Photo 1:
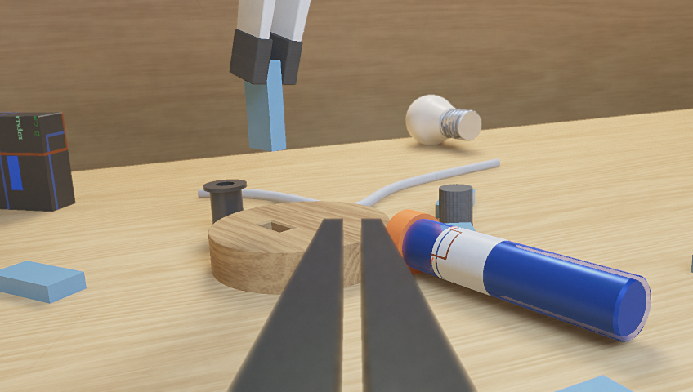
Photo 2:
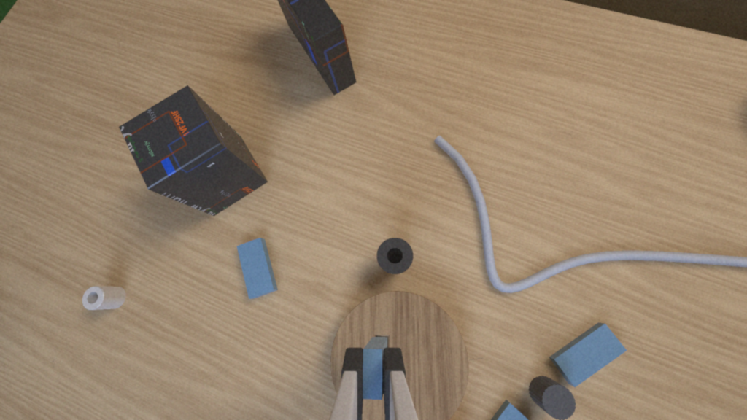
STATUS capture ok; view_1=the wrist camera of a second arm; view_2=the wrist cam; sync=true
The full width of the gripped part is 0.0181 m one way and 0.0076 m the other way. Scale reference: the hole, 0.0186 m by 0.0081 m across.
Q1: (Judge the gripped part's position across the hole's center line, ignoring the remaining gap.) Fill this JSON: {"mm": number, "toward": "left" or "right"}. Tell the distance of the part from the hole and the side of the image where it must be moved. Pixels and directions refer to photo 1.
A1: {"mm": 1.0, "toward": "right"}
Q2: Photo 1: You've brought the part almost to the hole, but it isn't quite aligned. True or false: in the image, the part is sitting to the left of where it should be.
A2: True
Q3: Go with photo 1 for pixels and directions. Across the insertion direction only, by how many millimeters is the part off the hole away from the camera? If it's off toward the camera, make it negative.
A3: +4.1 mm
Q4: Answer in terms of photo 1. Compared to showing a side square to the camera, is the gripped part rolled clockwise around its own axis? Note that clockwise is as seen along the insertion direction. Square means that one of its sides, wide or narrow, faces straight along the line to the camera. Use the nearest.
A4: No
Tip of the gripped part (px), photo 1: (267, 148)
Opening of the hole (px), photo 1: (275, 225)
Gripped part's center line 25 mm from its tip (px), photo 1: (263, 92)
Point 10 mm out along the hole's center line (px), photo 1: (273, 204)
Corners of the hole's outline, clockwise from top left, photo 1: (256, 224), (271, 220), (294, 227), (280, 231)
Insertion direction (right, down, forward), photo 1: [0.04, 0.97, 0.23]
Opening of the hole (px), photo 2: (381, 352)
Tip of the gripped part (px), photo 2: (379, 355)
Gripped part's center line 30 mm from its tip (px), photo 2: (374, 369)
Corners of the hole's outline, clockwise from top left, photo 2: (375, 336), (388, 336), (388, 369), (375, 369)
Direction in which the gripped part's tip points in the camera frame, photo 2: [0.09, 0.24, 0.97]
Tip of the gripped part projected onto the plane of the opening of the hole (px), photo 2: (384, 345)
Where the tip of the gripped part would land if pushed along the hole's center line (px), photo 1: (273, 223)
